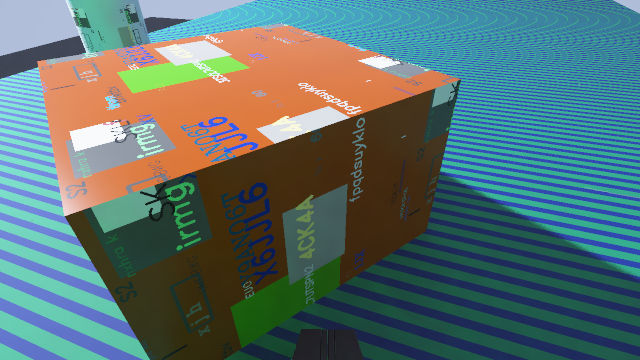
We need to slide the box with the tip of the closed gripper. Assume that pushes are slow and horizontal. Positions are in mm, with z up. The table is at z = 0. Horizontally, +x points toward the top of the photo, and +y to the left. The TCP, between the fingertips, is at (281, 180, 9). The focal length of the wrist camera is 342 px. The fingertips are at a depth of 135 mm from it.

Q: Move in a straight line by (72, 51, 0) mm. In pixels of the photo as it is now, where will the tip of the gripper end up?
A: (235, 219)

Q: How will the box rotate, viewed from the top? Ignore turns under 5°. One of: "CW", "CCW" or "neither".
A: CW
